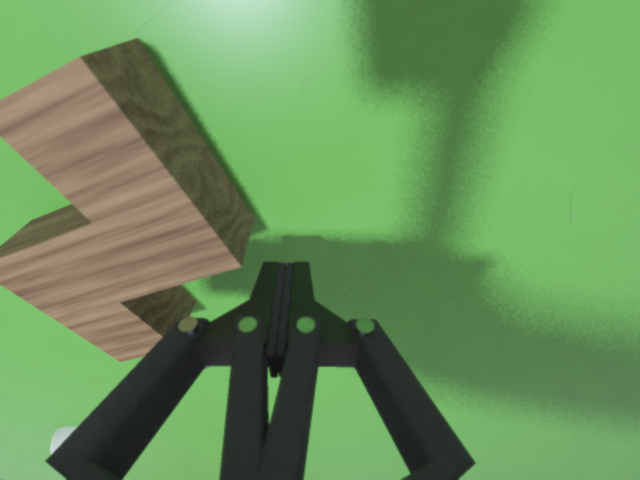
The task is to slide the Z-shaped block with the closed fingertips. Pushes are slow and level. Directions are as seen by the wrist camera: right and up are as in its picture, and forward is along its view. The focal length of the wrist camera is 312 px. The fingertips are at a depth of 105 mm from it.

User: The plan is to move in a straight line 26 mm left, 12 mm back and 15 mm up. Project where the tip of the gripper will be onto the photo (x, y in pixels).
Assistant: [194, 230]

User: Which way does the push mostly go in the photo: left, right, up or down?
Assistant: left

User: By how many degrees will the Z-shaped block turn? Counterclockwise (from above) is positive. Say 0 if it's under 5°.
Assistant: 25
